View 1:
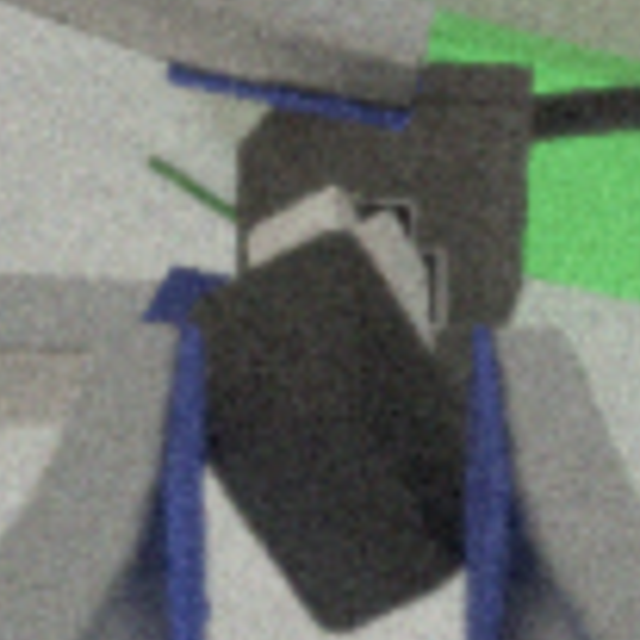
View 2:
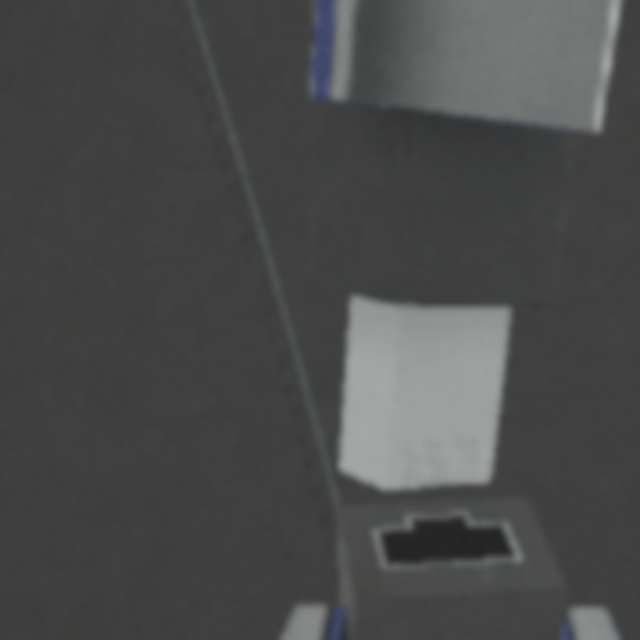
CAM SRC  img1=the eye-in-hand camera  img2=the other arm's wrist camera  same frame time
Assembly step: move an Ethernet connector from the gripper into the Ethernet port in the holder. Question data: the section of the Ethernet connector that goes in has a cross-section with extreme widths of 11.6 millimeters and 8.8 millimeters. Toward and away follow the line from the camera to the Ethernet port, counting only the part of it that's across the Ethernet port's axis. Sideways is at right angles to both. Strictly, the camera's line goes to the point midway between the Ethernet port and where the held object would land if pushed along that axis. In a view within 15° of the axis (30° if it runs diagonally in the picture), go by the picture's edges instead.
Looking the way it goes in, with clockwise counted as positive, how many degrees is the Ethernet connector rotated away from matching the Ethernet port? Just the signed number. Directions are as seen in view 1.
-29.7
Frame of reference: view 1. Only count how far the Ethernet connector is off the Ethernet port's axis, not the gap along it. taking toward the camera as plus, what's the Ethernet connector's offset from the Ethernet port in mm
+2.4 mm
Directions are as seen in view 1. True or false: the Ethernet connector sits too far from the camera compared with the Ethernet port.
False
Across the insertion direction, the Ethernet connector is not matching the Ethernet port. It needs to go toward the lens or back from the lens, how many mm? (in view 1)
Back from the lens, 2.4 mm.
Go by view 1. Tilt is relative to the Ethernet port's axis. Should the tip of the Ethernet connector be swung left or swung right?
It should be swung right.
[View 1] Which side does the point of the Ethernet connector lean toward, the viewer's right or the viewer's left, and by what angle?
The viewer's left, 12.2°
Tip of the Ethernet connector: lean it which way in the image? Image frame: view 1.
Right
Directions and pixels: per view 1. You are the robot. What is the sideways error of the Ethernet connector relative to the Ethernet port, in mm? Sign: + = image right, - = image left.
-1.7 mm
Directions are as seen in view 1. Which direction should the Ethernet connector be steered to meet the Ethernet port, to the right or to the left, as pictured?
It should be steered to the right.
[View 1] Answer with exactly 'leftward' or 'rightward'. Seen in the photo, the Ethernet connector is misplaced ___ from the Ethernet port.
leftward
